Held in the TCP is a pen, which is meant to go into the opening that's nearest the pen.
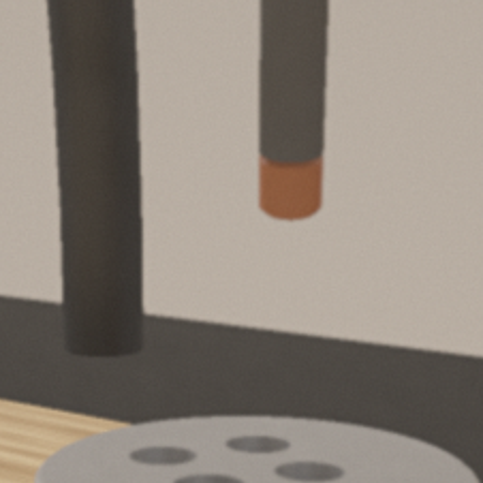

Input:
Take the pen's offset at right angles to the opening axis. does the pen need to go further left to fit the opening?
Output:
yes
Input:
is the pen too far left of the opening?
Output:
no
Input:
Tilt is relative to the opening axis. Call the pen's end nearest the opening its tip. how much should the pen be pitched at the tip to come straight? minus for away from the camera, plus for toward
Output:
+17°
